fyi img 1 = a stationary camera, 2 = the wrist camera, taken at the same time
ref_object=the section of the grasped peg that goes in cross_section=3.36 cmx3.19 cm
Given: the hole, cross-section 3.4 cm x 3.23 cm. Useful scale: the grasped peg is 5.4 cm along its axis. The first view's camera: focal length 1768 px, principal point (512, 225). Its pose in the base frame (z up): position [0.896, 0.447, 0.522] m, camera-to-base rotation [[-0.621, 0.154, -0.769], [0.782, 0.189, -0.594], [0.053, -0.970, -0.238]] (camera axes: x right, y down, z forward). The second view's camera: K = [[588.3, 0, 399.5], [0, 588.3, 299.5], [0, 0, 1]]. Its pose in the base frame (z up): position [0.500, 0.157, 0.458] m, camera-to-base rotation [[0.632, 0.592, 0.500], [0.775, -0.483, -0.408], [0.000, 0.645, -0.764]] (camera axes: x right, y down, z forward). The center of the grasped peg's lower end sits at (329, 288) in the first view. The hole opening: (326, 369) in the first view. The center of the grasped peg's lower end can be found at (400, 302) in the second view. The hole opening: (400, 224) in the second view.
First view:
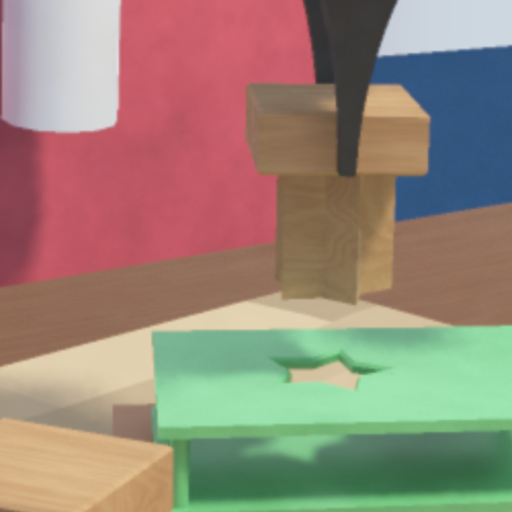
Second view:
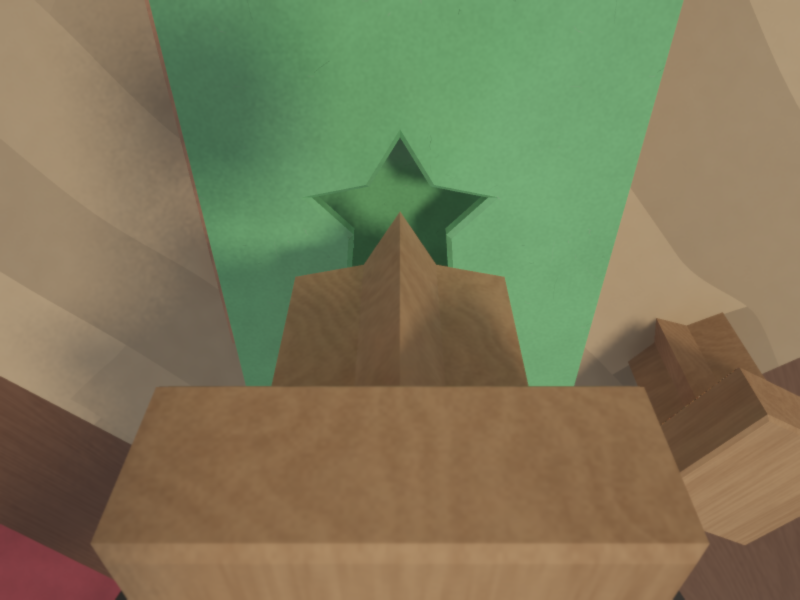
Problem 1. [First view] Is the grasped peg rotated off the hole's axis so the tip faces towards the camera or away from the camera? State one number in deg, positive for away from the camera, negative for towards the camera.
0
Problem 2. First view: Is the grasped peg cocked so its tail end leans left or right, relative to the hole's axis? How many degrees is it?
0°
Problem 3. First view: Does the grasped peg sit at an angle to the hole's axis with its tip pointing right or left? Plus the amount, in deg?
0°
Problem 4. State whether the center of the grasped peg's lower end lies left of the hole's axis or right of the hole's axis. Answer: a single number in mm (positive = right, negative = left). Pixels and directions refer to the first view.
0
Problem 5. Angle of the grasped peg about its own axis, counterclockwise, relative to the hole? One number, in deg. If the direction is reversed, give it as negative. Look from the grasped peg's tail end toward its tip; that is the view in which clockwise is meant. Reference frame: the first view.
0
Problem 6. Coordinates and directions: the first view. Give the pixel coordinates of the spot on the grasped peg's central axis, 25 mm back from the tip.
(331, 202)
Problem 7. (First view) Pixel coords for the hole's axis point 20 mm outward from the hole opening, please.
(328, 301)
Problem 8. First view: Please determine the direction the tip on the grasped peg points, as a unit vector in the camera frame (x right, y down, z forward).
[-0.05, 0.97, 0.24]
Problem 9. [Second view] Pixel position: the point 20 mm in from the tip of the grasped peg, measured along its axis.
(400, 394)
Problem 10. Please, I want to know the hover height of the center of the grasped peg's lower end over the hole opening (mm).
24
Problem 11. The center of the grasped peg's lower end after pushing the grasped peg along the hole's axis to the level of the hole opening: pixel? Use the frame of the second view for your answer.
(400, 224)
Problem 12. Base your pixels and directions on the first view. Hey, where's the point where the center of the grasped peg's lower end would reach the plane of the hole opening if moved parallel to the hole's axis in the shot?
(326, 369)
